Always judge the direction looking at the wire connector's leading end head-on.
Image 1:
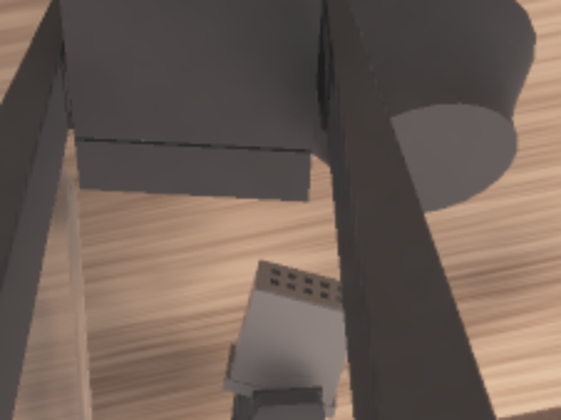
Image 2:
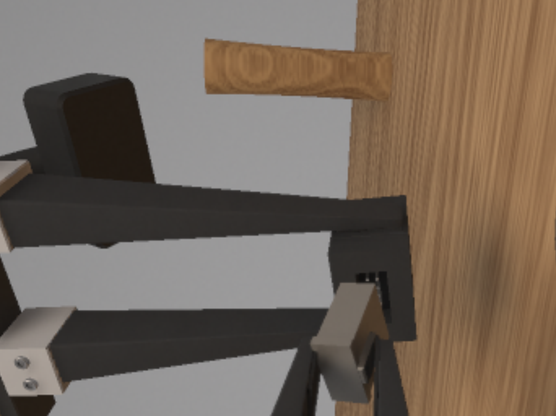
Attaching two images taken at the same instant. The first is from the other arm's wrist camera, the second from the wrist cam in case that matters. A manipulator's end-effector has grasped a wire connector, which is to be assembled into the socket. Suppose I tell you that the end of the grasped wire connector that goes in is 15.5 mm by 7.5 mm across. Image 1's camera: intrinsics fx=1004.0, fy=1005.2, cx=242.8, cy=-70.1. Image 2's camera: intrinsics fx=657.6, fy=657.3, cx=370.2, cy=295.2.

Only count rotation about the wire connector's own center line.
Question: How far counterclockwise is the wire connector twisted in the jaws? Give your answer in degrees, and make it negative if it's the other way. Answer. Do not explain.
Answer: -13.5
